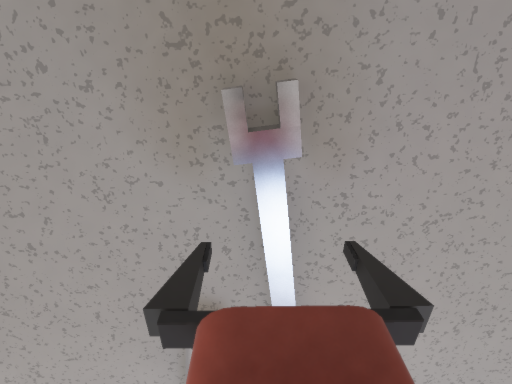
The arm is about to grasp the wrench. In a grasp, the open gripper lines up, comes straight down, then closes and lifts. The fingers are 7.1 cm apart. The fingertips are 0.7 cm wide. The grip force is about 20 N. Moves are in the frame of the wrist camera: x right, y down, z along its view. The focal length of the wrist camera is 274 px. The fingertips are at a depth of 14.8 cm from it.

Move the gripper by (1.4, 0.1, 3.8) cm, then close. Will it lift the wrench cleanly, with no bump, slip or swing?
Yes

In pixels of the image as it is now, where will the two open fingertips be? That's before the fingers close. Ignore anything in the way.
(241, 237) and (345, 236)

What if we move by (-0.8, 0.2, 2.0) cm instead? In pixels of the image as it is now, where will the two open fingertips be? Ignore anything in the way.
(204, 243) and (320, 242)

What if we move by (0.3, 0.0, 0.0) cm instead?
(217, 246) and (349, 245)

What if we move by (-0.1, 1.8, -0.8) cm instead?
(207, 284) and (347, 283)

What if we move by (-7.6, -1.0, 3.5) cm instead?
(105, 220) and (212, 220)

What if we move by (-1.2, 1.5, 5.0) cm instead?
(206, 254) and (305, 253)

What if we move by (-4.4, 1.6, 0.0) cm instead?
(129, 277) and (261, 276)

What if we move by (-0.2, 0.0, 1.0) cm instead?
(211, 243) and (335, 242)
